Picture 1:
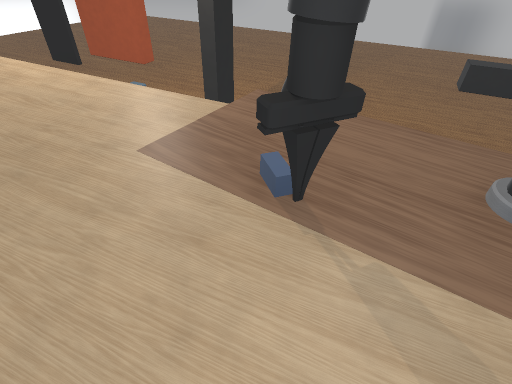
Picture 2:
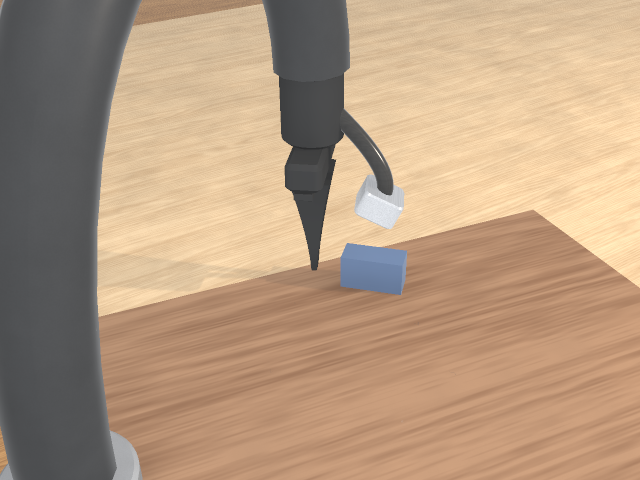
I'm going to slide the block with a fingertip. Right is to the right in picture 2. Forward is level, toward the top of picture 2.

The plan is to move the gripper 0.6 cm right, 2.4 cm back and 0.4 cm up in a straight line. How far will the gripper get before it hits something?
All the way
